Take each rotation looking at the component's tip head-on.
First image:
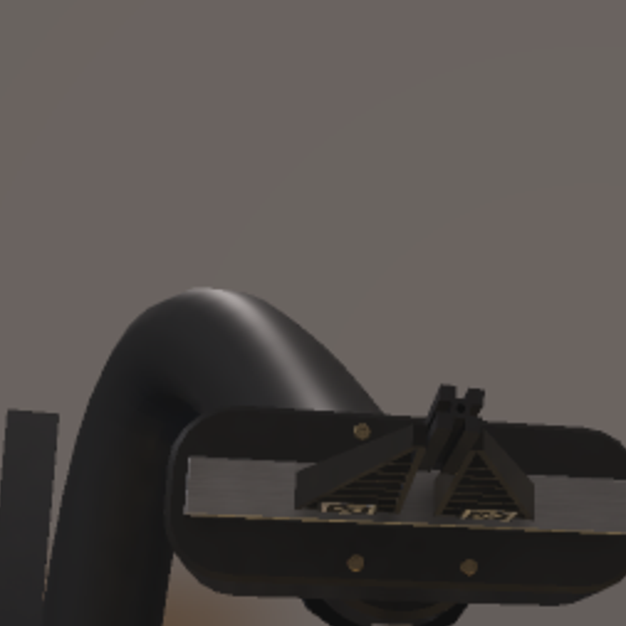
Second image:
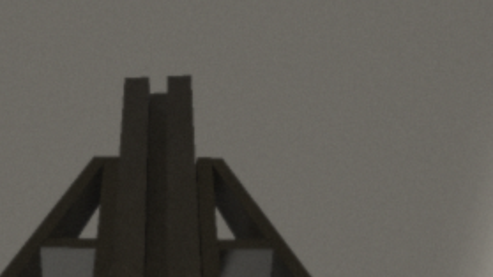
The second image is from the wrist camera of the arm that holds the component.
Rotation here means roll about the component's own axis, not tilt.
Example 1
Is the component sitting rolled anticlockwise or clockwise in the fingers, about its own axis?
Clockwise

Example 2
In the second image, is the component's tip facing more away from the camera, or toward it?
Away
